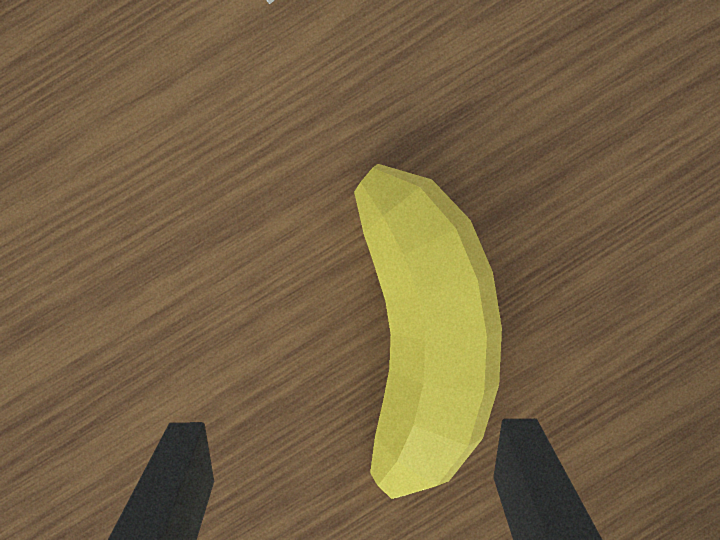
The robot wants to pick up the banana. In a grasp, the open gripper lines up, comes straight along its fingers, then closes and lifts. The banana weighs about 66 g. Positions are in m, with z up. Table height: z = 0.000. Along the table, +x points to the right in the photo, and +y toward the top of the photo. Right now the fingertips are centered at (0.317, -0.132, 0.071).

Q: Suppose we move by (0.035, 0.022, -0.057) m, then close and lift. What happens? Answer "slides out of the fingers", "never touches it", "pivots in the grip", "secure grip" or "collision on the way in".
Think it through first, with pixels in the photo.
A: Open fingertips: (368, 318) and (555, 317)
Their height above the table: 0.015 m
Way in: clear.
The fingers overlap it by 0.022 m from their tips.
Width at the pads: 0.036 m
Once gripped, the pads press on it head-on.
Weight: about 66 g
Center of mass: (430, 331)
The pads can hold that.
Answer: secure grip

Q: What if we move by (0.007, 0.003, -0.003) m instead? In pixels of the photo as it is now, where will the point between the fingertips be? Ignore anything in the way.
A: (388, 433)

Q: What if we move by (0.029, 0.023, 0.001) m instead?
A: (492, 342)

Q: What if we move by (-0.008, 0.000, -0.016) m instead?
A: (319, 428)

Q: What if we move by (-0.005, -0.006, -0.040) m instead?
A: (337, 420)
